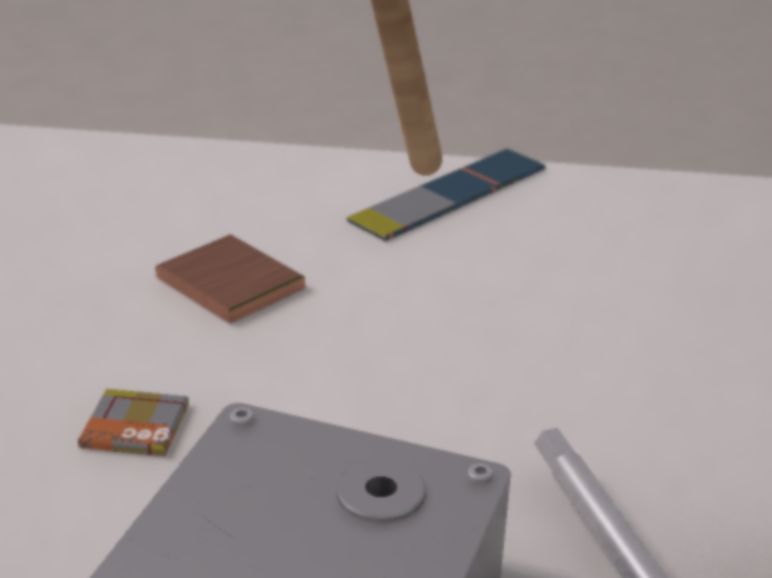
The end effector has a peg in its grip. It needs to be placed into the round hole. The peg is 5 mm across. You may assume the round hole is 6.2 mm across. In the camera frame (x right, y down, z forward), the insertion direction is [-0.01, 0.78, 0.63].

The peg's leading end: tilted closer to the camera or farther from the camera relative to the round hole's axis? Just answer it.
farther
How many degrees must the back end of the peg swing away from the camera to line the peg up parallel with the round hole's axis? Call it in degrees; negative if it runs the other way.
7
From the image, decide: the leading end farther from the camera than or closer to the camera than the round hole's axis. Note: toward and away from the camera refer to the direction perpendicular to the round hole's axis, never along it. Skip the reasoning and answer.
closer
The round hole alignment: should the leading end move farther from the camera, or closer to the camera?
farther
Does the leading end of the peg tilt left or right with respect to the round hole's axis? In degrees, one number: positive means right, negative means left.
13
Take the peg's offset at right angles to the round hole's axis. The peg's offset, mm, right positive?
6.8 mm
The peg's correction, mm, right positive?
-6.8 mm
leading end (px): (429, 172)
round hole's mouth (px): (381, 486)
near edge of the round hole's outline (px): (380, 497)
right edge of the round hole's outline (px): (397, 487)
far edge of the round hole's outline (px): (381, 476)
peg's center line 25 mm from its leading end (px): (393, 15)
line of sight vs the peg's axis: 58°
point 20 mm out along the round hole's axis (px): (382, 402)
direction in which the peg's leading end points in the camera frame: [0.22, 0.69, 0.70]
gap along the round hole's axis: 68.5 mm
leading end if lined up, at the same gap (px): (384, 149)
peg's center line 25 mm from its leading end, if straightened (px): (435, 2)
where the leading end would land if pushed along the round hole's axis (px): (416, 514)
